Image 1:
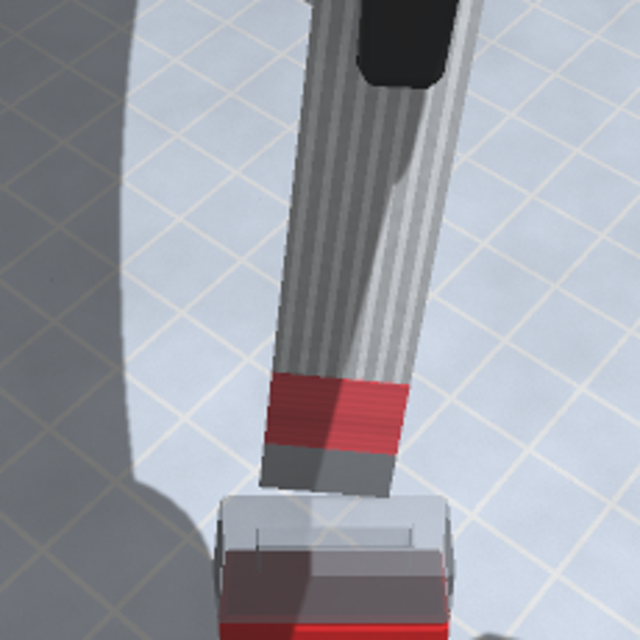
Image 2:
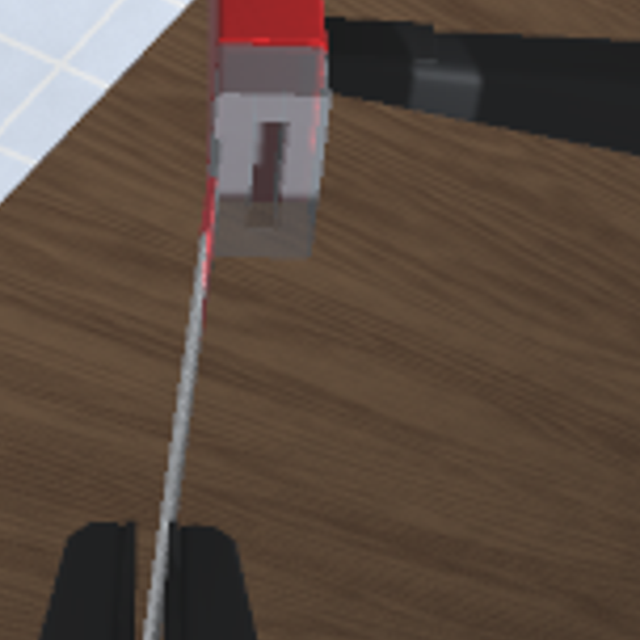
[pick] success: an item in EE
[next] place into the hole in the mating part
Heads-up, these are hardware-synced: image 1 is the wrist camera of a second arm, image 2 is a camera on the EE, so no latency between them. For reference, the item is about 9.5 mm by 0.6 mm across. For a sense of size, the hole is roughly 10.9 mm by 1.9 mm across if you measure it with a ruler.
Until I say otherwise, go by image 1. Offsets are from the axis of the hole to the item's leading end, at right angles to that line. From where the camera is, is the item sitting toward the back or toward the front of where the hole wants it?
back

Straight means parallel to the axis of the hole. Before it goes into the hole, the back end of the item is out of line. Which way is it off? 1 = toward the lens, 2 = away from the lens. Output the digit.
2

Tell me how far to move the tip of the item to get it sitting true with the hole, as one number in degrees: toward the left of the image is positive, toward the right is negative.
-7°

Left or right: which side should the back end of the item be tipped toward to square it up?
Left

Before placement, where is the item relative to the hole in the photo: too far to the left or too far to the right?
It's too far to the left.

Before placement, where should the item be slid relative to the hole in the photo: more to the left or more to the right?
It should be slid more to the right.
